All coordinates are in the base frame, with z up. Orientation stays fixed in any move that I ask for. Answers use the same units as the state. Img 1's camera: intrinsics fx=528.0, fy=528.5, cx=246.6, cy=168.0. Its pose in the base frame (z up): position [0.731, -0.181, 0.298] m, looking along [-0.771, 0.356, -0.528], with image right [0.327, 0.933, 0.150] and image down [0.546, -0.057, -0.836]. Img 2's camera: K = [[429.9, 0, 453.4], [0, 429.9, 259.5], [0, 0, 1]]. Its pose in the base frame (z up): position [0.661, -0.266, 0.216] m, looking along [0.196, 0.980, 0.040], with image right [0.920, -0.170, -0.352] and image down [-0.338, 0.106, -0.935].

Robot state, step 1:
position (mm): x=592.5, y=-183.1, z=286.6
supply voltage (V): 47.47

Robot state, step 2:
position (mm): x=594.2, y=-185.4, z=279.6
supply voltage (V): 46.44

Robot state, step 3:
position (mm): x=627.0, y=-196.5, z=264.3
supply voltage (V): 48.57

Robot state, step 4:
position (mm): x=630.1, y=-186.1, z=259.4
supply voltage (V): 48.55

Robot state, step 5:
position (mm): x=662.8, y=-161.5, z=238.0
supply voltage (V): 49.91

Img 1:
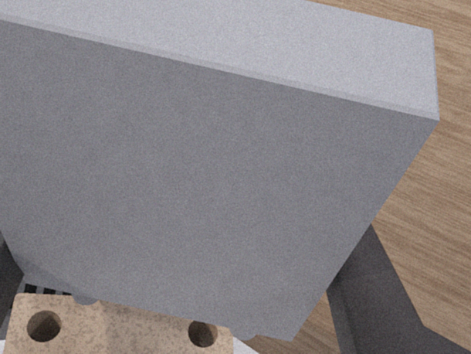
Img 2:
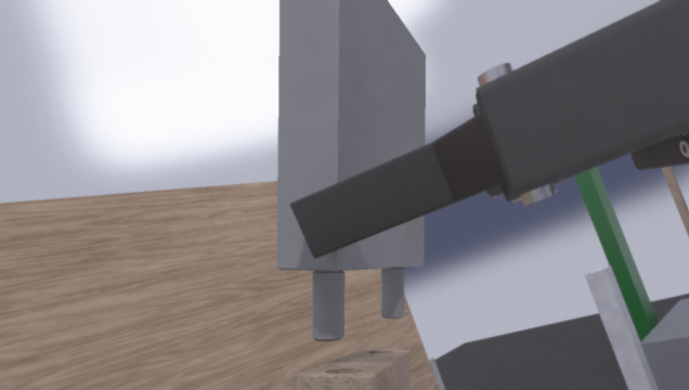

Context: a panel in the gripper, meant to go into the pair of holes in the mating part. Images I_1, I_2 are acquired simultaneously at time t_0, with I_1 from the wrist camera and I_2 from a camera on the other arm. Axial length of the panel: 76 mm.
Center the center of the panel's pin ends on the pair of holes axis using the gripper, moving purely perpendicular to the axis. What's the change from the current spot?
x=0.5, y=-7.6, z=-0.2
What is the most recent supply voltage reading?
49.91 V
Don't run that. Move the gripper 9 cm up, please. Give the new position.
x=662.8, y=-161.5, z=328.0
